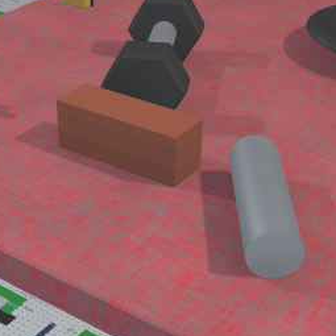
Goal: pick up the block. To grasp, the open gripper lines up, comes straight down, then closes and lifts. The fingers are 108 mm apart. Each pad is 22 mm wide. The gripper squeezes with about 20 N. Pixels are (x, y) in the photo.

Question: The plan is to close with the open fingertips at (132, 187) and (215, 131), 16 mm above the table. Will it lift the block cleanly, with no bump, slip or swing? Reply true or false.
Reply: true
